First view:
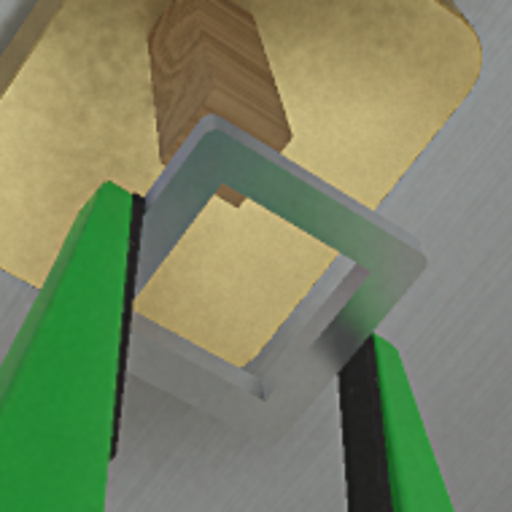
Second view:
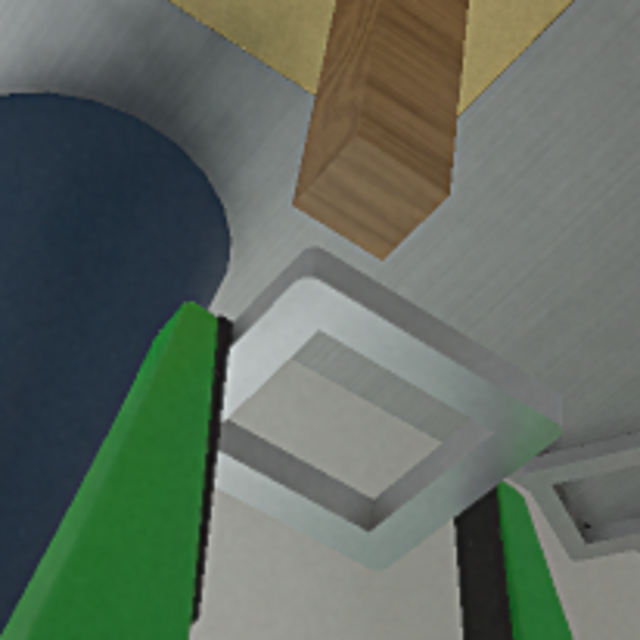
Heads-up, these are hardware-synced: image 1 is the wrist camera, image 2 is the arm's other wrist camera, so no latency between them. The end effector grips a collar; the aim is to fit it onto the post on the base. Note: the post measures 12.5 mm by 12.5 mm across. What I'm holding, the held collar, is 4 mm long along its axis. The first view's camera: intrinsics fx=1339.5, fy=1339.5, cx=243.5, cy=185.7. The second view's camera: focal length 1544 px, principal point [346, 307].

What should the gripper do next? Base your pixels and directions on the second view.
It's lined up and straight, so guide it straight on.
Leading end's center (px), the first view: [241, 277]
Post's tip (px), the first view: [226, 149]
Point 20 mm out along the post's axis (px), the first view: [242, 220]
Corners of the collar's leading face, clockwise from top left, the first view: [208, 108], [424, 241], [270, 426], [56, 313]
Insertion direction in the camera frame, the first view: [-0.10, -0.44, 0.89]
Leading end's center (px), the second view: [350, 404]
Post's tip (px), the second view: [370, 200]
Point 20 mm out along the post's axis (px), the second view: [350, 325]
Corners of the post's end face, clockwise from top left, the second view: [357, 135], [450, 195], [382, 261], [291, 205]
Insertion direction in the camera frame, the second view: [0.11, -0.68, 0.73]
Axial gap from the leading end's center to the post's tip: 31.6 mm
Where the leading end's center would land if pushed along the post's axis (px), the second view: [382, 195]
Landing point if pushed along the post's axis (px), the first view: [217, 156]
